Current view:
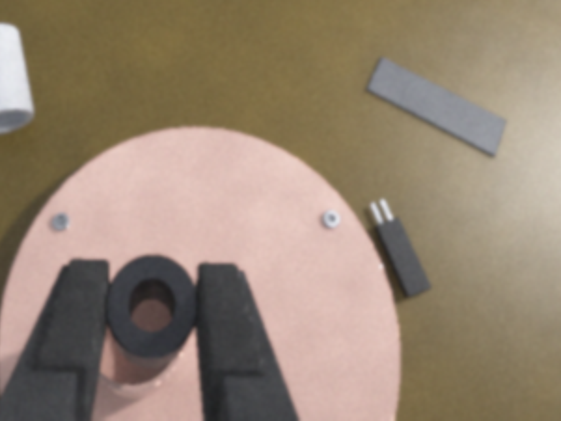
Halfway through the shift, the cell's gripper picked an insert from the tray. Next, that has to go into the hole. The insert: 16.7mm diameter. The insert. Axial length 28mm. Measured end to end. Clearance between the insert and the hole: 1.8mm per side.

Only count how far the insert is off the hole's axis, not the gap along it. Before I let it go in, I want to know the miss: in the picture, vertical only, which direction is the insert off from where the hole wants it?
Up
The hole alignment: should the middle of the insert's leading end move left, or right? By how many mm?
Left, 4 mm
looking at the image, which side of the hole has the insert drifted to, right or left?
right
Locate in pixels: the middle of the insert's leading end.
[151, 321]
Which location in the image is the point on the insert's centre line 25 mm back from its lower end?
[151, 306]
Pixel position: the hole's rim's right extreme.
[180, 331]
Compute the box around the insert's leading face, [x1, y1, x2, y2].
[111, 278, 190, 367]
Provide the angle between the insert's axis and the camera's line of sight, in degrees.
6°
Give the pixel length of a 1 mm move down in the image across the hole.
5.2
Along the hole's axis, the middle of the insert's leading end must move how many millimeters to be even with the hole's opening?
Can't tell exactly when looking along the axis: roughly 0 to 12 mm. A side view would help.
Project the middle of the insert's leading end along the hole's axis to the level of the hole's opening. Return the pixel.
[151, 326]
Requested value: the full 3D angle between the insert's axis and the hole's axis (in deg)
0°
